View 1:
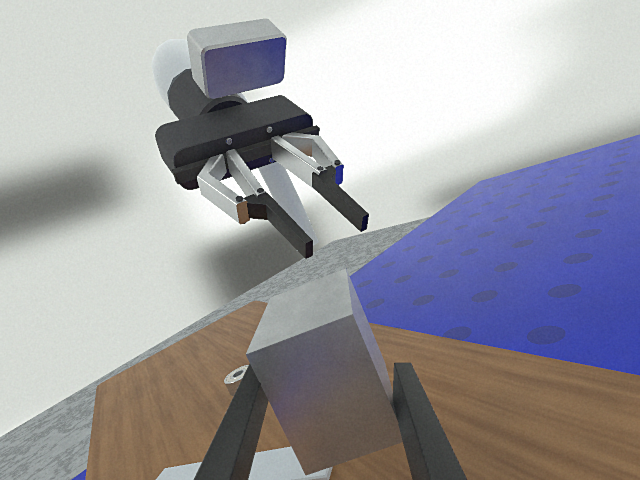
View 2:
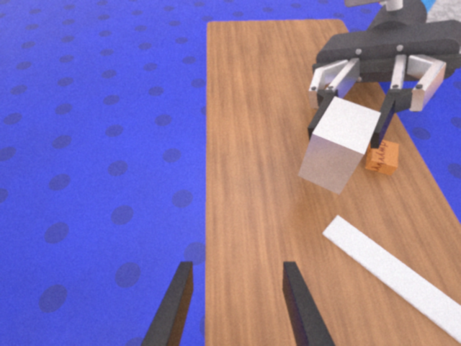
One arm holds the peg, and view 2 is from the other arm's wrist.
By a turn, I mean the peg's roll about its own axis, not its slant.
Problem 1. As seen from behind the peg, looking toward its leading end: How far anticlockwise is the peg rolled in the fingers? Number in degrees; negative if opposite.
+22
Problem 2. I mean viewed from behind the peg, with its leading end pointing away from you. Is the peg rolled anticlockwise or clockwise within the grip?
Anticlockwise
